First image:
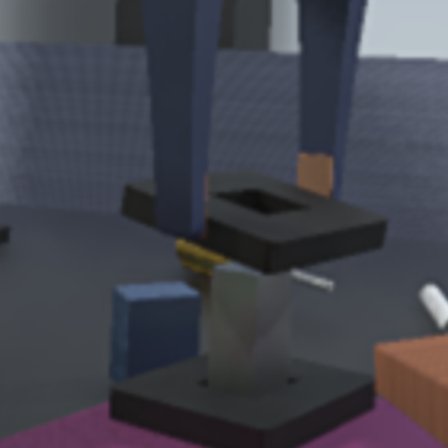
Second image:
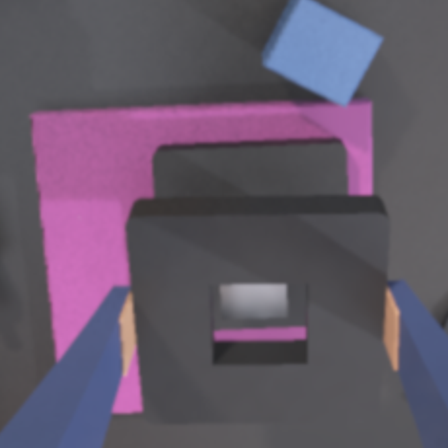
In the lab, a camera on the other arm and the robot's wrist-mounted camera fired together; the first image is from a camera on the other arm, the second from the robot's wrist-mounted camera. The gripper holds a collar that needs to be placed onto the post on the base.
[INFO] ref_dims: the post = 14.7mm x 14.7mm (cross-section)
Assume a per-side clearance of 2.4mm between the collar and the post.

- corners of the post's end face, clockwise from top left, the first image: (212, 267), (248, 259), (293, 266), (258, 275)

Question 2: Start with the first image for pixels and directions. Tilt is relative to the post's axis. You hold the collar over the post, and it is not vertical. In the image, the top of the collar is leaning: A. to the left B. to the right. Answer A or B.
B
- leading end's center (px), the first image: (255, 231)
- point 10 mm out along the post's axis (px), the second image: (253, 307)
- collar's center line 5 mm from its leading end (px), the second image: (259, 316)
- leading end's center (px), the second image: (259, 301)
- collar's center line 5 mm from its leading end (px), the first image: (258, 212)
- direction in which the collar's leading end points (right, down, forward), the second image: [0.00, -0.37, 0.93]
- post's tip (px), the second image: (253, 287)

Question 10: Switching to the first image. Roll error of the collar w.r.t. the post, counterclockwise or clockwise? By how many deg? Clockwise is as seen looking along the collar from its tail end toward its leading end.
1° clockwise
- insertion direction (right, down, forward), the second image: [-0.01, -0.20, 0.98]
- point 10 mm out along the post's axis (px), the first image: (254, 228)
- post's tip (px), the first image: (253, 267)
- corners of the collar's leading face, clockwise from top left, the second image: (130, 197), (384, 193), (373, 394), (148, 397)
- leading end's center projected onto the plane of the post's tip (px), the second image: (259, 284)
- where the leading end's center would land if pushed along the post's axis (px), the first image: (253, 265)

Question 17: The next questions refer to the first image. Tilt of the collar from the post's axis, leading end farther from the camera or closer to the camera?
farther
